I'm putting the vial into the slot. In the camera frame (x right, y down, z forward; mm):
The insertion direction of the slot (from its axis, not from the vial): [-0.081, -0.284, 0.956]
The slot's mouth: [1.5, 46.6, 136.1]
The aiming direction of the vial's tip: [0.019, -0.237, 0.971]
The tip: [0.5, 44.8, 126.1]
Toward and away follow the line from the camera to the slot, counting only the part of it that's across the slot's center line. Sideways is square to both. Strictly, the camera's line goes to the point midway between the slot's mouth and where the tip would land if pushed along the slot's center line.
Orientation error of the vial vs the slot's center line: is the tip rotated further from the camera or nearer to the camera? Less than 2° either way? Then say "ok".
further

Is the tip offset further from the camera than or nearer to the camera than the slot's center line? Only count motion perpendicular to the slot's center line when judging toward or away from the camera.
nearer

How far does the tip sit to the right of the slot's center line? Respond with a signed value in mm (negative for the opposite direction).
-1.2

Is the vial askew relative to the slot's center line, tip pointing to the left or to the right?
right
